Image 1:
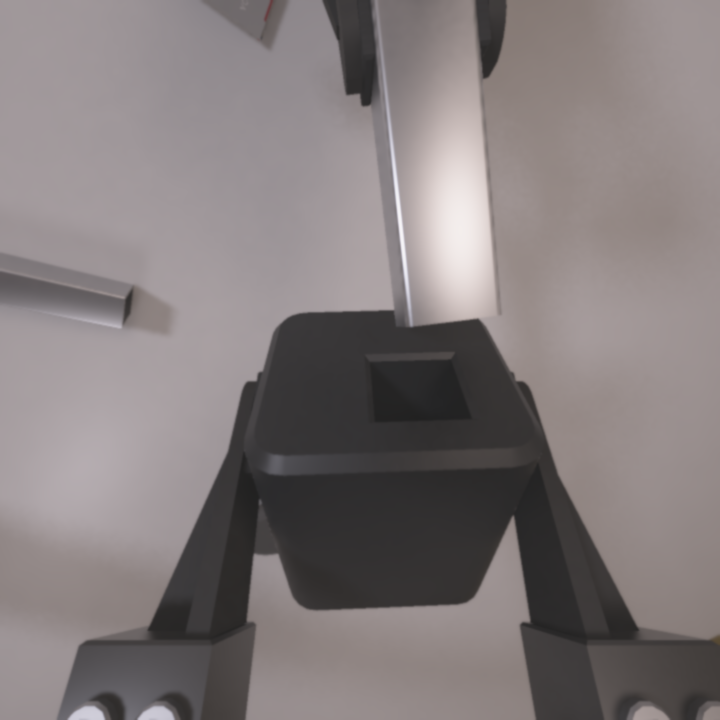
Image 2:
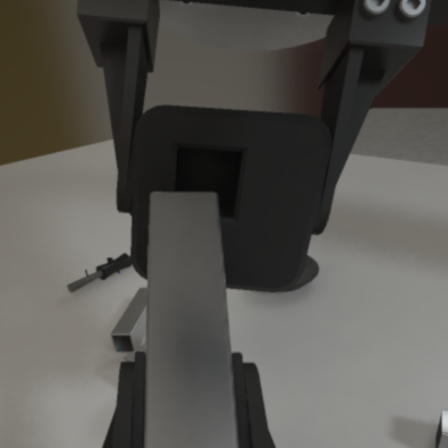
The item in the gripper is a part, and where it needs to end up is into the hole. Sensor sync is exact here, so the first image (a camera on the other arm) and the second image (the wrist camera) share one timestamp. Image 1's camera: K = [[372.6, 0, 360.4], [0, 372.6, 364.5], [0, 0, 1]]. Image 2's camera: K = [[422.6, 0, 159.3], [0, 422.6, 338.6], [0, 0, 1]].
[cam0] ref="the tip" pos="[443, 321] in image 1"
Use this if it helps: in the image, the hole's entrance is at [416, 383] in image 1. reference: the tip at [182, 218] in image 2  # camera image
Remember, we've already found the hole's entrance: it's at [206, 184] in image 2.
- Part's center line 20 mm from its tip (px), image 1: [431, 200]
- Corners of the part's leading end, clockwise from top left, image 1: [395, 326], [472, 316], [504, 314], [406, 327]
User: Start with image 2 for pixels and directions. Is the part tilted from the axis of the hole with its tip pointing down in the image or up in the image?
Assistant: Up
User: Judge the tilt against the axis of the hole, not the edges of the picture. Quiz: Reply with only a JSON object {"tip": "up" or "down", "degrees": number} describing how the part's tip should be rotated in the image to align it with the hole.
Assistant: {"tip": "down", "degrees": 32}
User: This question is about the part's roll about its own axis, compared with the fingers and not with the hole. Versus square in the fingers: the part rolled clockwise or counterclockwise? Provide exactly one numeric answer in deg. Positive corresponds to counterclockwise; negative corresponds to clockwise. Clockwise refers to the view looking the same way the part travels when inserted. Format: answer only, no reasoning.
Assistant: 0
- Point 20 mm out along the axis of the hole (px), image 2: [207, 198]
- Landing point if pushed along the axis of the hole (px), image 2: [183, 211]
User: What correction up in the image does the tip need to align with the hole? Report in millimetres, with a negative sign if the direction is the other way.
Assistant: 6.4
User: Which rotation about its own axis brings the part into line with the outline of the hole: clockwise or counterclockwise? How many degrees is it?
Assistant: 2 degrees clockwise
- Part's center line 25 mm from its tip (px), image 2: [184, 306]
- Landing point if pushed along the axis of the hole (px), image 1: [437, 358]
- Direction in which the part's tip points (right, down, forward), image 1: [0.12, 0.99, 0.12]
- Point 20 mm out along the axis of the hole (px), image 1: [428, 274]
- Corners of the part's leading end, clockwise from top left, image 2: [149, 191], [218, 192], [211, 240], [150, 240]
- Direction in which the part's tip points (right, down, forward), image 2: [0.01, -0.87, 0.50]
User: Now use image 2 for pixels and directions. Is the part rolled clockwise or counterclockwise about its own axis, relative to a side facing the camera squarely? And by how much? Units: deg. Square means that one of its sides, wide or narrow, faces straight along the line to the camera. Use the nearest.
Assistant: 4 degrees clockwise
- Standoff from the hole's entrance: 8.2 mm
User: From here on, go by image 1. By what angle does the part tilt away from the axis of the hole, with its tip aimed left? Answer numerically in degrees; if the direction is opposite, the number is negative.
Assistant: -13
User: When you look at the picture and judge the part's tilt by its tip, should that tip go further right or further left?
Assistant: The tip should go further left.
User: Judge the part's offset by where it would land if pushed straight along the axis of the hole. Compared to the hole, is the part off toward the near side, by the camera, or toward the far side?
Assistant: Toward the far side, 7.7 mm.
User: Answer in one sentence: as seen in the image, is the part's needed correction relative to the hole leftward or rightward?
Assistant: Its needed correction is leftward.
